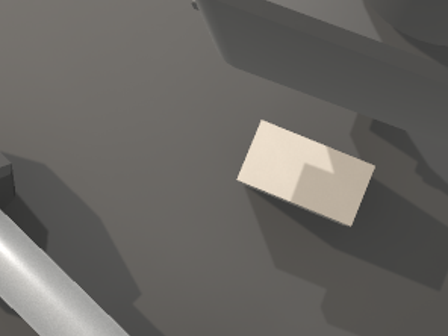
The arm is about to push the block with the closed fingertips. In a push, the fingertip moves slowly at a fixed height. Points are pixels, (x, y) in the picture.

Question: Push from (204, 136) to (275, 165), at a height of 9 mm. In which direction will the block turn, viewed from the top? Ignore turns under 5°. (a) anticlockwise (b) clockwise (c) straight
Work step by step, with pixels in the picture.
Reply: In the picture, it goes mostly right.
The center of mass is at (305, 175).
The push's line passes through the center of mass.
Pushing right, through the center of mass, slides it with almost no turn.
Answer: c
